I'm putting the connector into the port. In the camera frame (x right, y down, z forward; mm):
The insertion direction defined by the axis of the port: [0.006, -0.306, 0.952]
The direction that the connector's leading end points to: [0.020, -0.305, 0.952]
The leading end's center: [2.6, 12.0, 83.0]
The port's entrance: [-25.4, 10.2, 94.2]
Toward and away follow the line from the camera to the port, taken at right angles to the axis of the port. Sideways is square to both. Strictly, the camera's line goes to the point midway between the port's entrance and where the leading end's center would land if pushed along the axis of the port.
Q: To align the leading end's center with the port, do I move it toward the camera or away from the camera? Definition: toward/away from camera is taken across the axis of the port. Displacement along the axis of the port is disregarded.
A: away

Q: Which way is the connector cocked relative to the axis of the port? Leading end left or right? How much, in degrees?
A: right, 1°

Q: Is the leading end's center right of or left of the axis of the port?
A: right
